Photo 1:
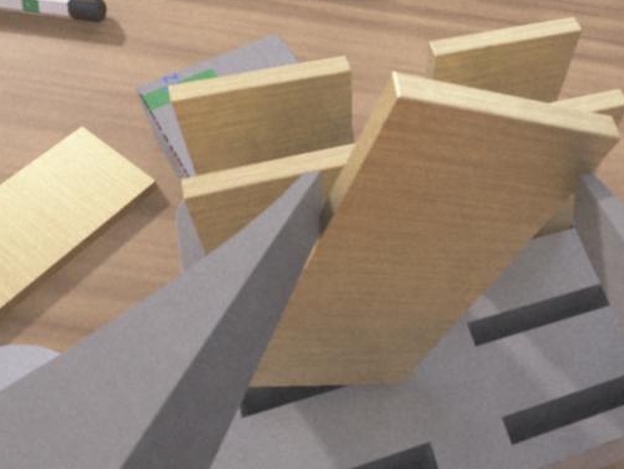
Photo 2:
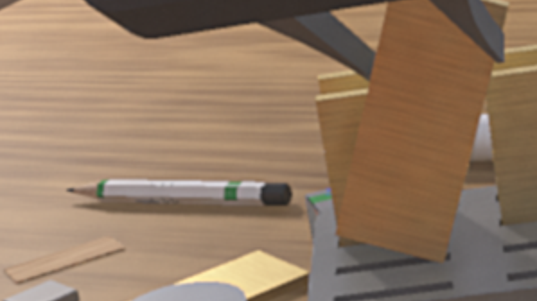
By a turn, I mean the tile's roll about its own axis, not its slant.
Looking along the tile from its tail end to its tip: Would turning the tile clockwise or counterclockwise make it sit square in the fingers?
Clockwise
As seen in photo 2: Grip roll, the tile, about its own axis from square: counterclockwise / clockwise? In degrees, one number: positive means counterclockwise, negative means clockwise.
+12.7
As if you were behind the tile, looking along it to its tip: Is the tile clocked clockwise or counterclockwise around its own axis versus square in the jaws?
Counterclockwise
